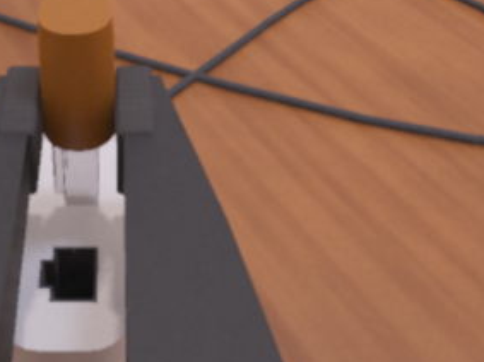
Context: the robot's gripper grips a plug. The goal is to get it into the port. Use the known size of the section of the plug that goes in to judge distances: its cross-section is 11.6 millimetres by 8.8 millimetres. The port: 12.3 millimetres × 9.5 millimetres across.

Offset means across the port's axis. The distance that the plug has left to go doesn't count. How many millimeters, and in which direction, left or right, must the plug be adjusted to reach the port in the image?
2.0 mm, left
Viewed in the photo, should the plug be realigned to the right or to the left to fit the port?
Left
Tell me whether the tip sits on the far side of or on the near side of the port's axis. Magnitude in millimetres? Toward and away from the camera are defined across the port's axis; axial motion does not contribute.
far side, 17.5 mm
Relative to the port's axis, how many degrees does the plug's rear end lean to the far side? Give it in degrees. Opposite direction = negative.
-2.9
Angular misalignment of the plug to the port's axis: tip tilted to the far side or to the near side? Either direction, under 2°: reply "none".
far side
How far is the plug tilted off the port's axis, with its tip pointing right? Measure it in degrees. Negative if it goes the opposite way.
0.9
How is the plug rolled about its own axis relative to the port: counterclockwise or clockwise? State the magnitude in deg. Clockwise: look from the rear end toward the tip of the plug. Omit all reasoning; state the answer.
0.0°
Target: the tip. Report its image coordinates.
[82, 185]
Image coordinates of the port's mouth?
[74, 273]
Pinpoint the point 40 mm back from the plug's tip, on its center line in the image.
[75, 17]
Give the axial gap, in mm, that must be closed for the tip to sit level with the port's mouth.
6.0 mm
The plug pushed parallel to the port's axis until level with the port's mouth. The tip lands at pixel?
[83, 208]
